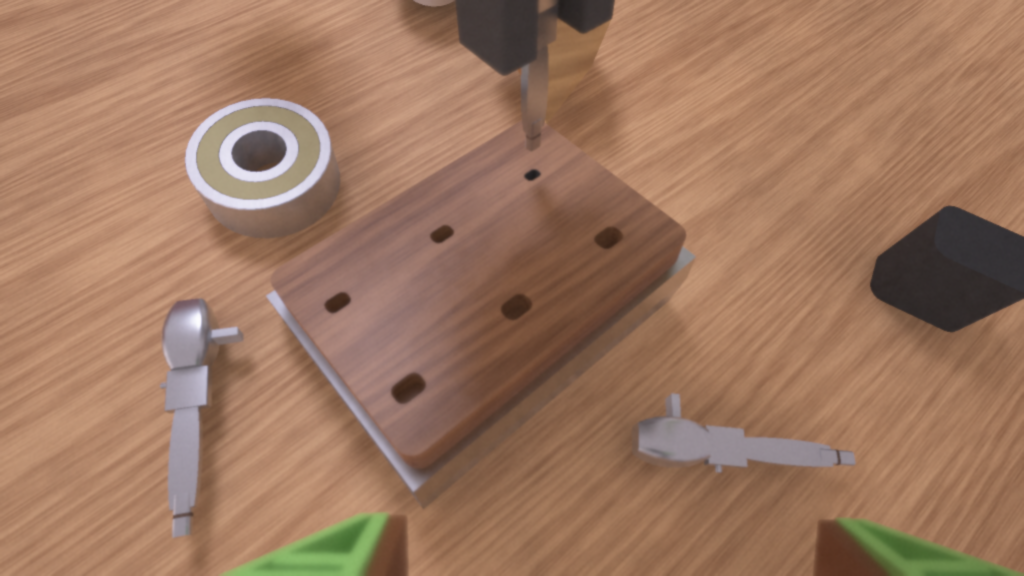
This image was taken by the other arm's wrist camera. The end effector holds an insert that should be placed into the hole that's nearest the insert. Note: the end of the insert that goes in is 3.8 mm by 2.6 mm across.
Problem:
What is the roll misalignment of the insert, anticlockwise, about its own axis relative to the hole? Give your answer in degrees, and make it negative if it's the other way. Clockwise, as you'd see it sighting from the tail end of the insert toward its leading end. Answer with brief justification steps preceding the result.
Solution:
Across its leading end, its midline runs from (527, 149) to (538, 142)
Matched to the hole, that would run from (527, 149) to (538, 142)
So it's rolled about 0°
Answer: 0
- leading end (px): (533, 146)
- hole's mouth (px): (532, 174)
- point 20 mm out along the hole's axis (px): (533, 114)
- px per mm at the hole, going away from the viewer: 2.8
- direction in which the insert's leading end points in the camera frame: [0.01, 0.54, 0.84]
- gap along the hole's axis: 10.2 mm
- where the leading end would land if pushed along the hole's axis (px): (532, 175)
